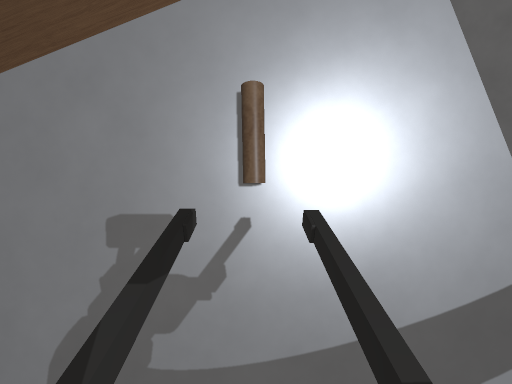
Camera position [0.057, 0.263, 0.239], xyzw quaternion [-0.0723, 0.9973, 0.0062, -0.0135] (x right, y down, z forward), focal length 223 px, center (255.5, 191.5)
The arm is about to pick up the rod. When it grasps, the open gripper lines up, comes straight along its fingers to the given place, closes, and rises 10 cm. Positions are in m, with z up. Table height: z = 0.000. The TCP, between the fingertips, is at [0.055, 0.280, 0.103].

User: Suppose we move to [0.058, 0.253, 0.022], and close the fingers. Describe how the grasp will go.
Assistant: It slips out of the fingers as they lift.

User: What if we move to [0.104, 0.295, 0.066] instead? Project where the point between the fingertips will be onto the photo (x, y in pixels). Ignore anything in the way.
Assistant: [183, 220]

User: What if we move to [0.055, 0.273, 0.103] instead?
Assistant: [251, 206]

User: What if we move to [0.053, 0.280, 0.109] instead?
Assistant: [252, 218]

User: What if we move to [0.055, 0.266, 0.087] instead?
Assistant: [252, 193]

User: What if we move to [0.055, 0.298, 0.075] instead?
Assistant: [246, 235]

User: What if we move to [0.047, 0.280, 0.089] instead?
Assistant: [261, 215]

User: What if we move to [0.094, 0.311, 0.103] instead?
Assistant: [178, 257]

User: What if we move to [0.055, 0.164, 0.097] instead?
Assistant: [276, 33]
